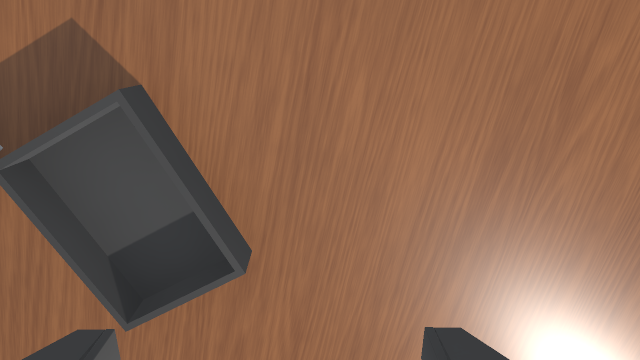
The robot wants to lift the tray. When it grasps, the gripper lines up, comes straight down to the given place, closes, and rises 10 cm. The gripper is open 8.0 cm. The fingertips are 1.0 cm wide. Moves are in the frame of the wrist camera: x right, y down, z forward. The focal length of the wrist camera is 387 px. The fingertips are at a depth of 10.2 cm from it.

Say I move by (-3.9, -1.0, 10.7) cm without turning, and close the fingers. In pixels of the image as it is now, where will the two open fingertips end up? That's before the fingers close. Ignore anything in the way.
(149, 240) and (298, 240)

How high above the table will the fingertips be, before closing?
1.5 cm

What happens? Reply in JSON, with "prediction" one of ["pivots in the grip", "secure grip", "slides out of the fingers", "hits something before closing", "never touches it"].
{"prediction": "secure grip"}

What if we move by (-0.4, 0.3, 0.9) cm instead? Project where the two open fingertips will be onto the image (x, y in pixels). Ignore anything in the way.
(121, 341) and (401, 339)
